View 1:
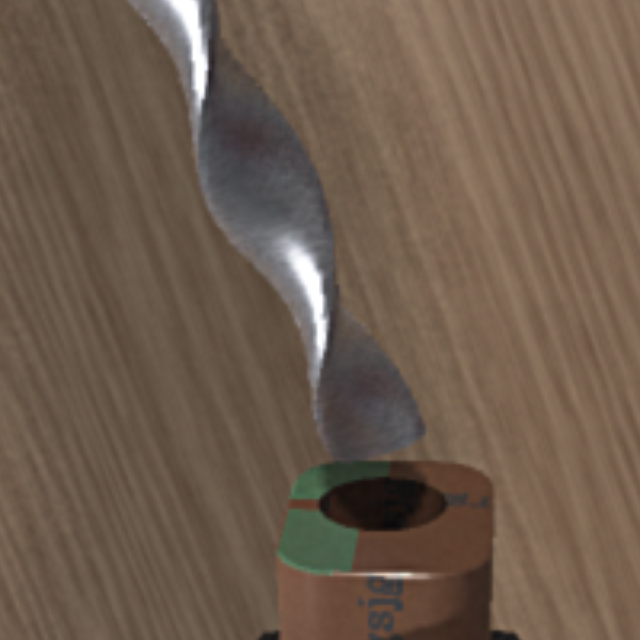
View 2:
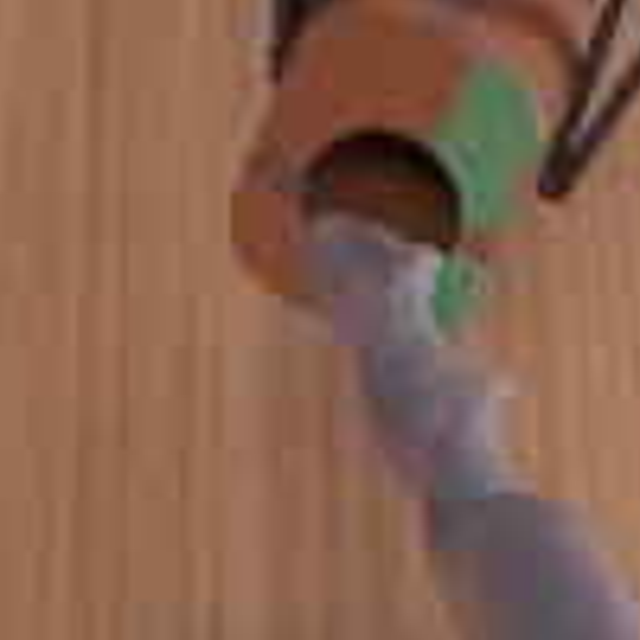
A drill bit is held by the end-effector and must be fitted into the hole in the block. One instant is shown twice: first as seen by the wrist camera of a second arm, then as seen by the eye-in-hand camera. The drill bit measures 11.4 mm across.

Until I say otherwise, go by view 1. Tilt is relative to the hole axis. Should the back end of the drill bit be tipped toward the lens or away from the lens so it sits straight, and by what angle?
Away from the lens, 8.8°
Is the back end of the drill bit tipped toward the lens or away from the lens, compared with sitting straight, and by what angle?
Toward the lens, 8.8°
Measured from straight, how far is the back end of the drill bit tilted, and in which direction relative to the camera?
8.8°, toward the camera
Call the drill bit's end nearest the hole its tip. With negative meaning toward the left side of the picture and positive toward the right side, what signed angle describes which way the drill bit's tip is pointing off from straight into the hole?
+20.9°
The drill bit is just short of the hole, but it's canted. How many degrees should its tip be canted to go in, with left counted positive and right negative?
+20.9°
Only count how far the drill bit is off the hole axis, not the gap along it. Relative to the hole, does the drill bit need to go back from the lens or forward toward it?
Forward toward the lens, 1.6 mm.
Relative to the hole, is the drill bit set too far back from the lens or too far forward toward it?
Too far back from the lens, 1.6 mm.
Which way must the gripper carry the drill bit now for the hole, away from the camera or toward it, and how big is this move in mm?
Toward the camera, 1.6 mm.
